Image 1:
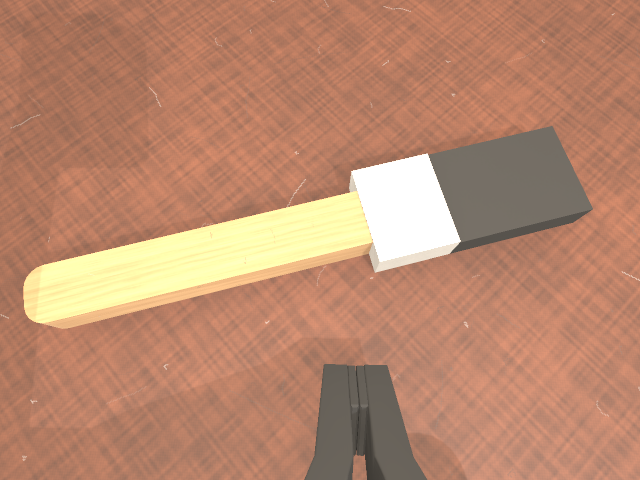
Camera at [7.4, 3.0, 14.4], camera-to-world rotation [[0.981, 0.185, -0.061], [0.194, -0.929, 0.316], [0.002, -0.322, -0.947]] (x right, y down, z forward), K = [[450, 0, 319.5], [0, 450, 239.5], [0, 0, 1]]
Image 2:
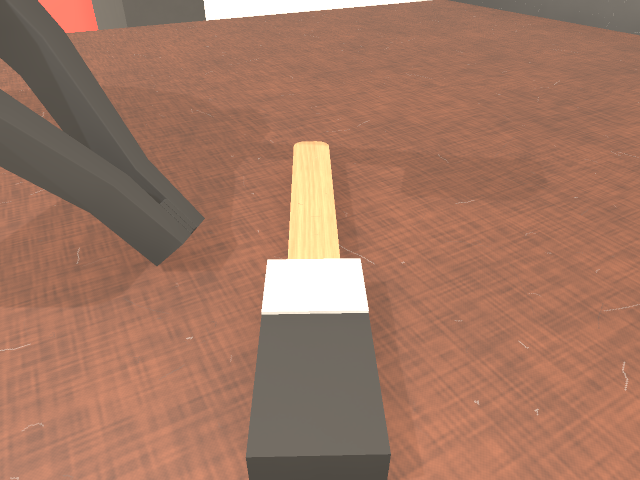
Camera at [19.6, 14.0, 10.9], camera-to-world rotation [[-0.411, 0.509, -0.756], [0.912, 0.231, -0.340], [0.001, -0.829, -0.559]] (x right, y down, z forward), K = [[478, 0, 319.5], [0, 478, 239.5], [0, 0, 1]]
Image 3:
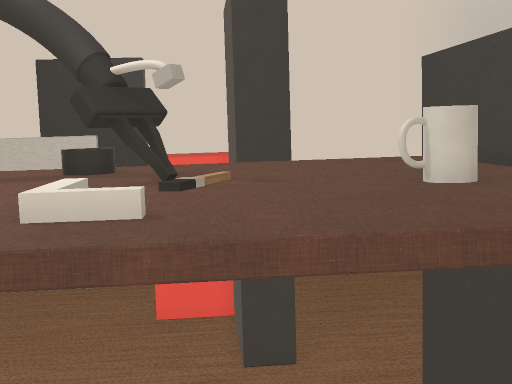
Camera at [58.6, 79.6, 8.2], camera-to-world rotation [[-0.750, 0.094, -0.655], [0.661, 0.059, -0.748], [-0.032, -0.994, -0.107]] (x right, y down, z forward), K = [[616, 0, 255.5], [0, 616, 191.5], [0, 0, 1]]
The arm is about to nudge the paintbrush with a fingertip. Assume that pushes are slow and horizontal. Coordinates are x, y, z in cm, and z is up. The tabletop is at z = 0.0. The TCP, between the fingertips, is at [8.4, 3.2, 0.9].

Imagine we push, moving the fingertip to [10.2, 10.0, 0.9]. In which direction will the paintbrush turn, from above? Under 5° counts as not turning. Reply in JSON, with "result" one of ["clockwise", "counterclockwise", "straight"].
{"result": "counterclockwise"}

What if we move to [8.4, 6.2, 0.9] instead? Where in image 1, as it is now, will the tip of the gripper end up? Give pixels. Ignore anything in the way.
[370, 290]

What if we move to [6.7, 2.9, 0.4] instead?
[296, 390]
